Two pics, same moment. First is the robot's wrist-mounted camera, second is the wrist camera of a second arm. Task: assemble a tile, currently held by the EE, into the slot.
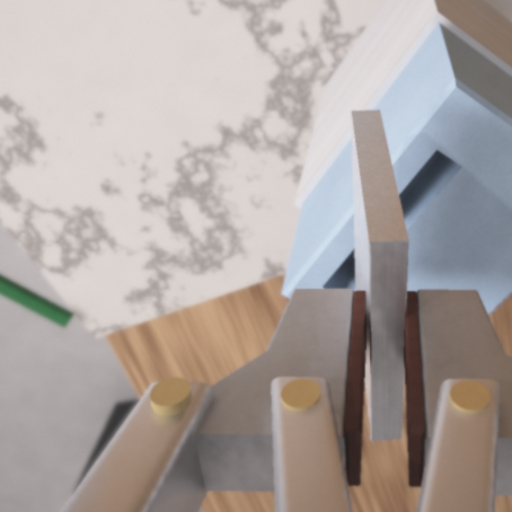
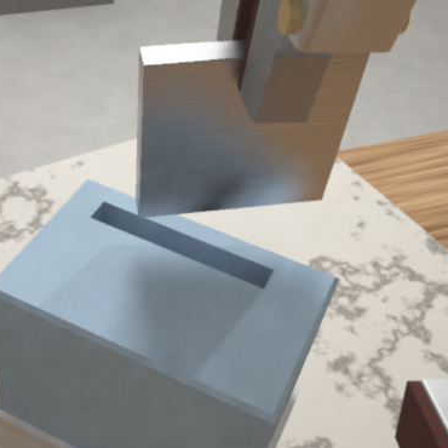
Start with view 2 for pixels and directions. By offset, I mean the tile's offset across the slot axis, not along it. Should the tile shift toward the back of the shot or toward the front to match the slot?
Toward the front

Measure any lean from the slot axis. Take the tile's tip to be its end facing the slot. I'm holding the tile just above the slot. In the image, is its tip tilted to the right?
Yes

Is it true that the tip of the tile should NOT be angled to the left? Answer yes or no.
no

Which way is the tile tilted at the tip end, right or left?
Right

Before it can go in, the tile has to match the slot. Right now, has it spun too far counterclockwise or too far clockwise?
counterclockwise

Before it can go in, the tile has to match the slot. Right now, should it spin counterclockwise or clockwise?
clockwise

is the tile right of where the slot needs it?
yes

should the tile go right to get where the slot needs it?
no

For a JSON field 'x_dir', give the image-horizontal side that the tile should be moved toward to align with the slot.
left

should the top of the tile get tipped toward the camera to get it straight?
no

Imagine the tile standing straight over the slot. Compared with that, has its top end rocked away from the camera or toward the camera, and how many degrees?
Toward the camera, 7.2 degrees.

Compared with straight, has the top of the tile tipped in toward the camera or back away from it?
It has tipped 7.2 degrees in toward the camera.
